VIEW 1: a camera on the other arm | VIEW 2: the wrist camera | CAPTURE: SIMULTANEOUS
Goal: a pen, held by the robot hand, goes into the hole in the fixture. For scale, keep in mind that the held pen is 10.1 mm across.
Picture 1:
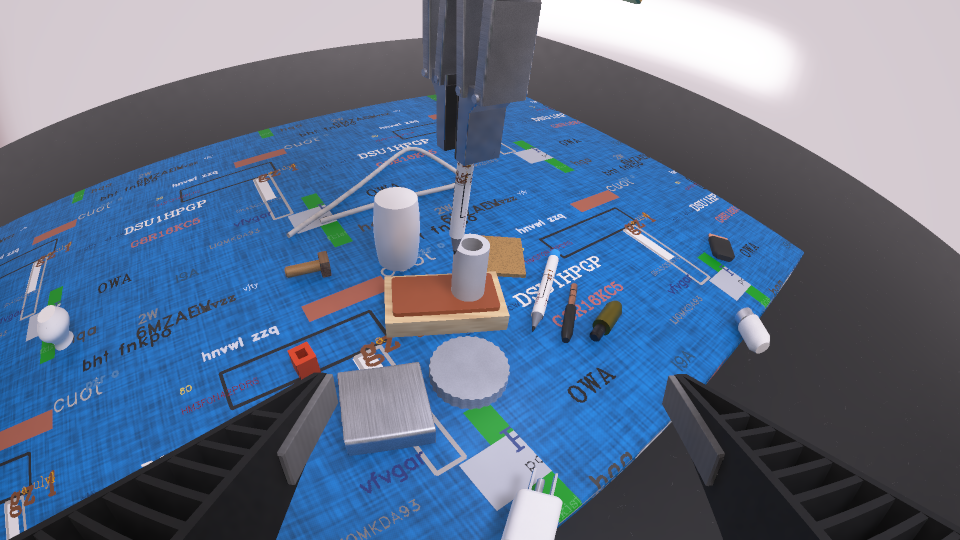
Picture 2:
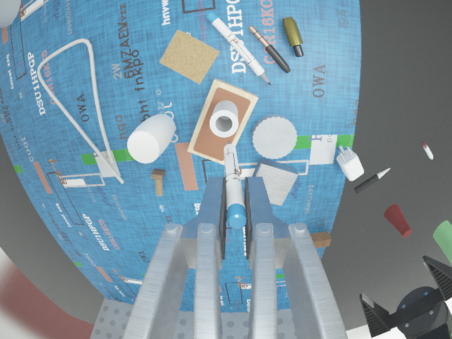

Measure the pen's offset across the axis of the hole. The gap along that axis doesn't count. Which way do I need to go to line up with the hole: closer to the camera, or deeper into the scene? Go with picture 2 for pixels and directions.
Closer to the camera.
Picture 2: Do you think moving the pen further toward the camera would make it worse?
No
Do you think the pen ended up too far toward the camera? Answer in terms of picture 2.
No
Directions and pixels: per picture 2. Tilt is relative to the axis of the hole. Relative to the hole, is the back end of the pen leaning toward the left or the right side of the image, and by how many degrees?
Toward the right side, 4 degrees
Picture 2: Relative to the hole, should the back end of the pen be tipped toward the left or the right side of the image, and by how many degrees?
Toward the left side, 4 degrees
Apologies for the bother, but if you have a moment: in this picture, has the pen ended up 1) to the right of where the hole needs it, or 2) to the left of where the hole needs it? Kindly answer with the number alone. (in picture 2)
1
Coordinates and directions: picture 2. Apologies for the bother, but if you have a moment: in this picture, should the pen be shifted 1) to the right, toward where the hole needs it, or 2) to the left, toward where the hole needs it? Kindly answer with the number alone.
2
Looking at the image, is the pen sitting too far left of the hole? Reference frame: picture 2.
No
